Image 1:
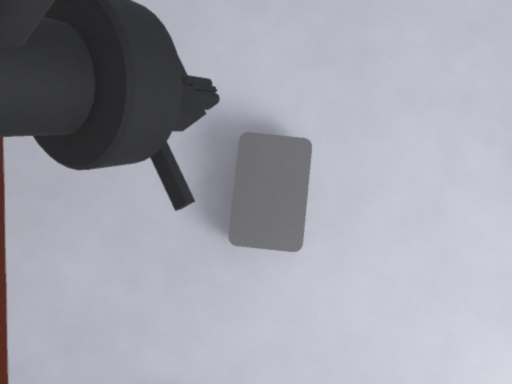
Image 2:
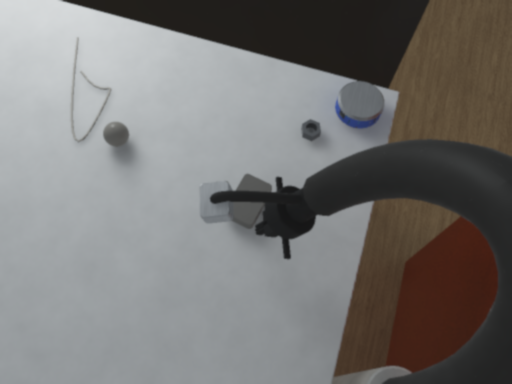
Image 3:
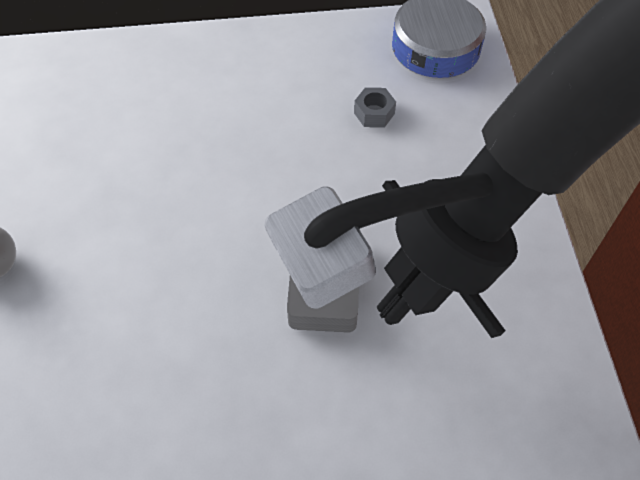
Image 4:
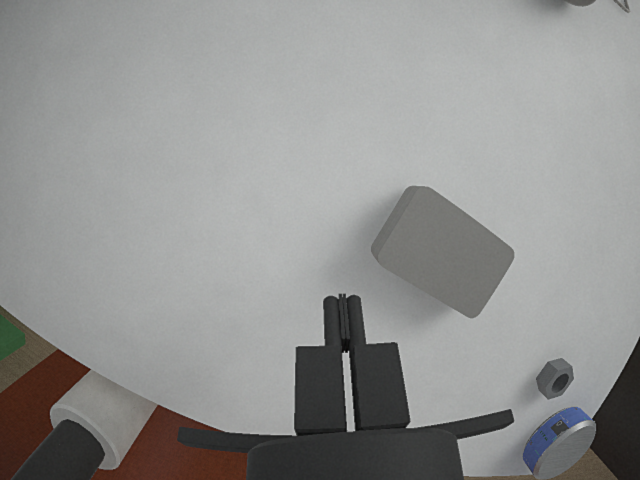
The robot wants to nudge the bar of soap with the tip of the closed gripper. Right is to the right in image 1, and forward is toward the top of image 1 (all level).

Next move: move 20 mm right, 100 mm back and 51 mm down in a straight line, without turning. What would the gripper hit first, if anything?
The bar of soap
